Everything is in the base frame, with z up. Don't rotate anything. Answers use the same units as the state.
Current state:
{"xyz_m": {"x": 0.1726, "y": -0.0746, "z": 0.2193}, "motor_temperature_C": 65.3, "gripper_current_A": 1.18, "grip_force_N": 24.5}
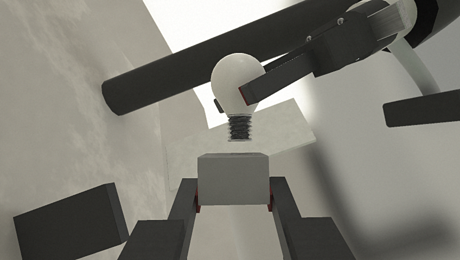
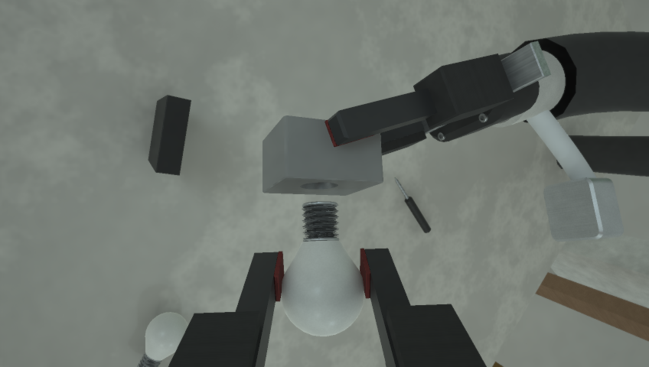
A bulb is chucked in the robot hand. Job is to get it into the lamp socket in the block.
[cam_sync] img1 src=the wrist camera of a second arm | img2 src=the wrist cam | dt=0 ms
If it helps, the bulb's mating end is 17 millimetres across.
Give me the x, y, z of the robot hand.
{"x": 0.1726, "y": -0.0746, "z": 0.2193}
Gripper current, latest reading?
1.18 A
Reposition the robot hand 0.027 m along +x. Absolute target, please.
{"x": 0.1996, "y": -0.0746, "z": 0.2193}
